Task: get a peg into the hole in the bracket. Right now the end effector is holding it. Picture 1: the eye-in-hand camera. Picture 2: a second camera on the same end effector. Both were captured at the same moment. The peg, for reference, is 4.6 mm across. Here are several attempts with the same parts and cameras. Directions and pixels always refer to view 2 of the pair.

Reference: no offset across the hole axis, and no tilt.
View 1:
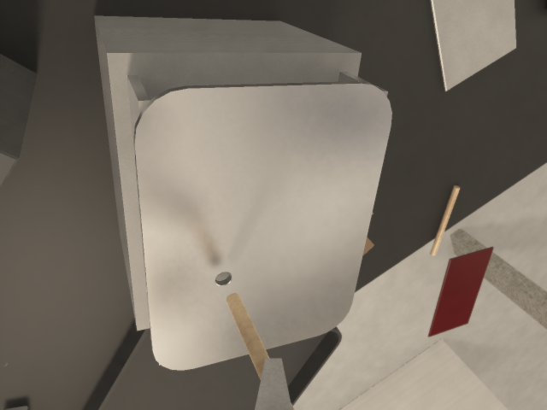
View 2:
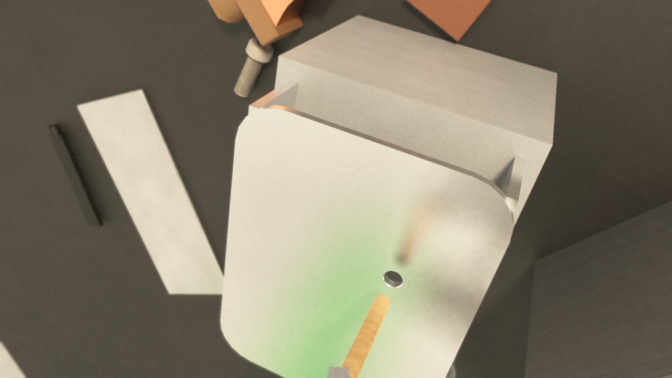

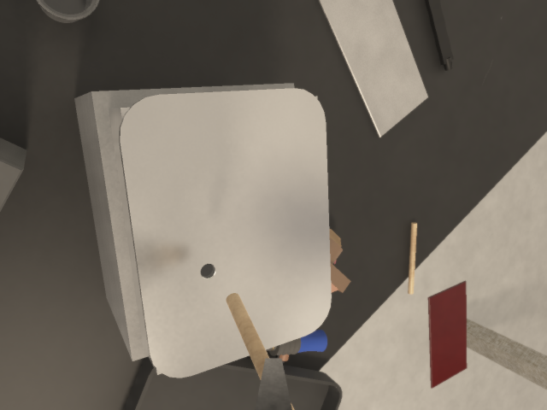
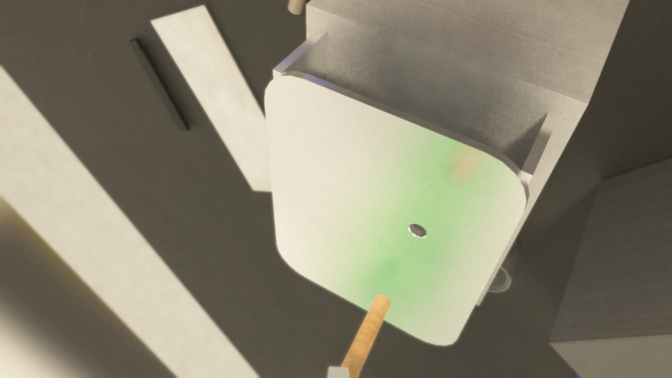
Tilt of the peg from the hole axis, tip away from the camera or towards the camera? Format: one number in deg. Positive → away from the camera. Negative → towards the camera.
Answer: 19
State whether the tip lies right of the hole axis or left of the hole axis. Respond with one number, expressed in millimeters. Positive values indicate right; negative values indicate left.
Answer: 1.7
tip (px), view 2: (382, 301)
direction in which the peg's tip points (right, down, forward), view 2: [0.37, -0.45, 0.81]

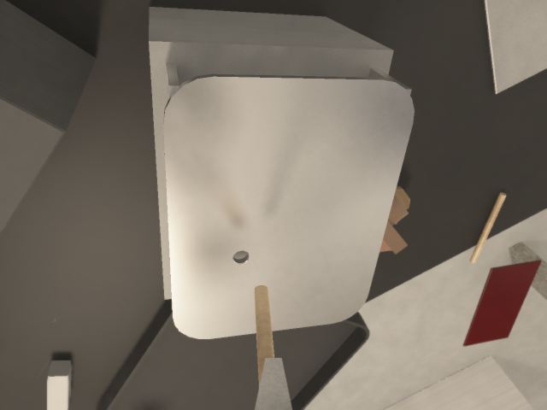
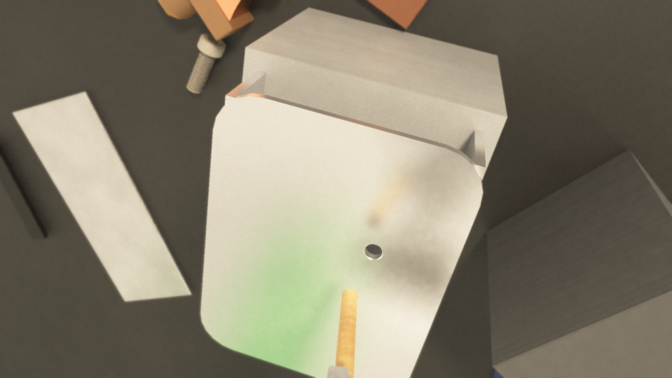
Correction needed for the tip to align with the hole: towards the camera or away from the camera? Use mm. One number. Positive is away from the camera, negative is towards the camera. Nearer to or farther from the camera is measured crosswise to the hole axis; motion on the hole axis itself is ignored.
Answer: -1.9
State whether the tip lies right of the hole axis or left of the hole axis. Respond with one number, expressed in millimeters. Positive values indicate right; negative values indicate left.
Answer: -3.0
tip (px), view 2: (349, 295)
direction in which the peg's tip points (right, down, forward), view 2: [0.07, -0.49, 0.87]

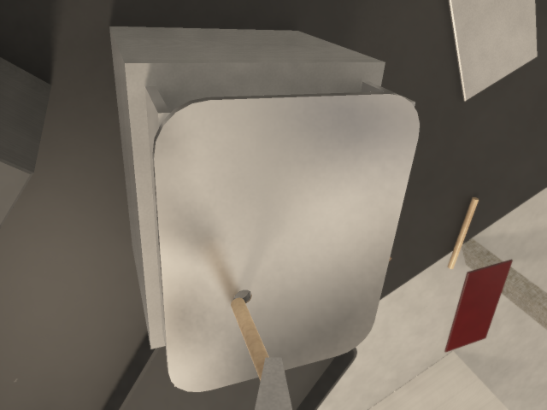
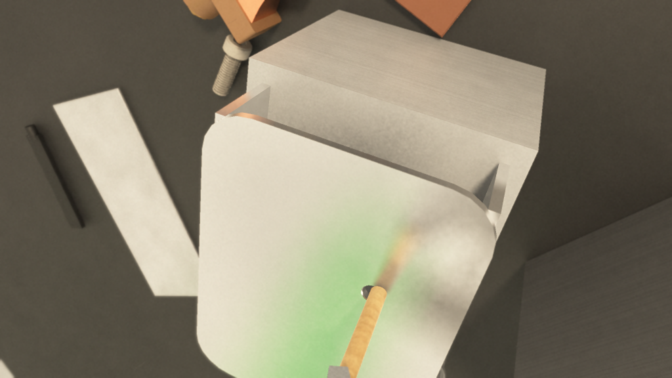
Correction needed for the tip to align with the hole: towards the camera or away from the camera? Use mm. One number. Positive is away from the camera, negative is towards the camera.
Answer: 2.1
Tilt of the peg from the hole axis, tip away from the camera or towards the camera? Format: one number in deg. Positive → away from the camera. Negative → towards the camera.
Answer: -3
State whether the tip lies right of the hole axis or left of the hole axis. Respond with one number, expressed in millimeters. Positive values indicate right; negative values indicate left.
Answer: 1.6
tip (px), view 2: (378, 292)
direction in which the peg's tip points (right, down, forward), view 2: [0.33, -0.53, 0.78]

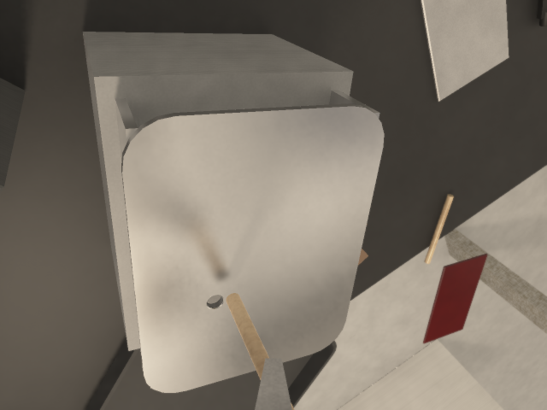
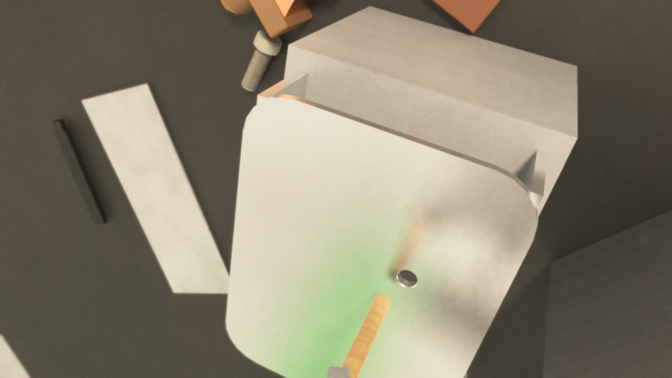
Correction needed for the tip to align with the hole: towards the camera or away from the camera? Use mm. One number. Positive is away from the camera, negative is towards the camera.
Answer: -6.0
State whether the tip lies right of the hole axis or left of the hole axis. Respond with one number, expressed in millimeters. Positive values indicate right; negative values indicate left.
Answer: -3.4
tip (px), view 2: (382, 301)
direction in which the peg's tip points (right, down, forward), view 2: [0.37, -0.45, 0.81]

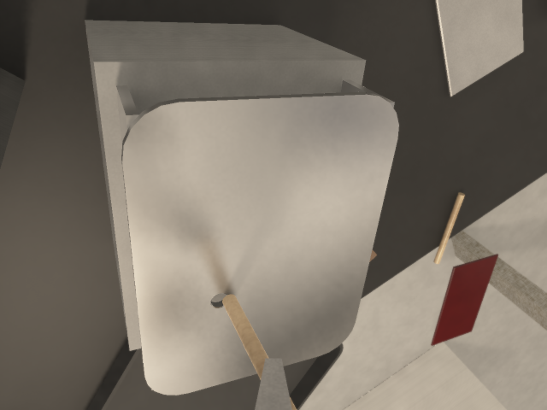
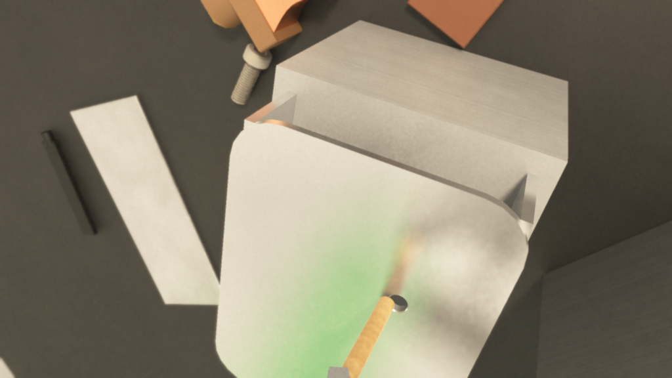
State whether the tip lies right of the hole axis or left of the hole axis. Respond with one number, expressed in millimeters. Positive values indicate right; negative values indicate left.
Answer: -2.7
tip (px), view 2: (386, 303)
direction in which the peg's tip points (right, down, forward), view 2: [0.41, -0.44, 0.80]
